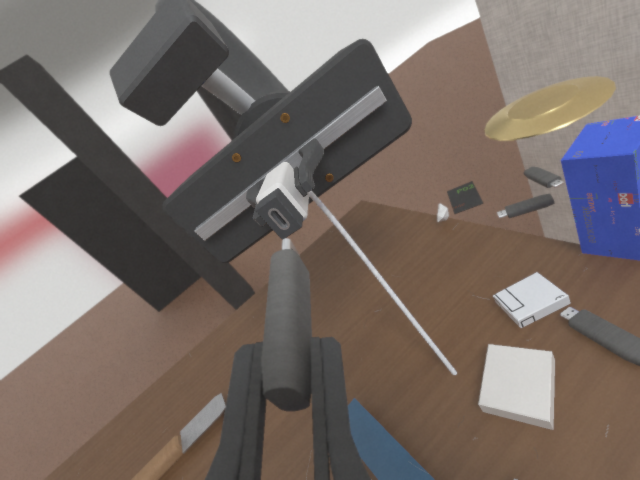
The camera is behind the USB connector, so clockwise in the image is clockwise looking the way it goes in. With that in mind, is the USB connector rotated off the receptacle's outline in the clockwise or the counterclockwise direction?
It's rotated off in the clockwise direction.
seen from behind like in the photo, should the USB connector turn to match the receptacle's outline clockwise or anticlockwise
anticlockwise
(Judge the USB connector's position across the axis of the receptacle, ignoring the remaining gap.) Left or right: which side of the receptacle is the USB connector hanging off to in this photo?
right
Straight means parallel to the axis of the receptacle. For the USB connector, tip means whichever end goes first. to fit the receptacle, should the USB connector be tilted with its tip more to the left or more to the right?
right
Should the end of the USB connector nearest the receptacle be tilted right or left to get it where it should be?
right
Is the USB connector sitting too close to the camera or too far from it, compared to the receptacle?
Too close
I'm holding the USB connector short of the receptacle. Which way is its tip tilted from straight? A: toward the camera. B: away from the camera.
A
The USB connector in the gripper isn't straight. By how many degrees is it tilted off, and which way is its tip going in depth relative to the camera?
9°, tip toward the camera
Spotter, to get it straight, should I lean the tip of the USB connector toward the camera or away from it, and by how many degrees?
Away from the camera, 9°
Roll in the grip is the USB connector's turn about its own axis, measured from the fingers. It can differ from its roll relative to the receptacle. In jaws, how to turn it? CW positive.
+17°
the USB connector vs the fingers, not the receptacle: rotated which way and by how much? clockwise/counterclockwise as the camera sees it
counterclockwise, 17°
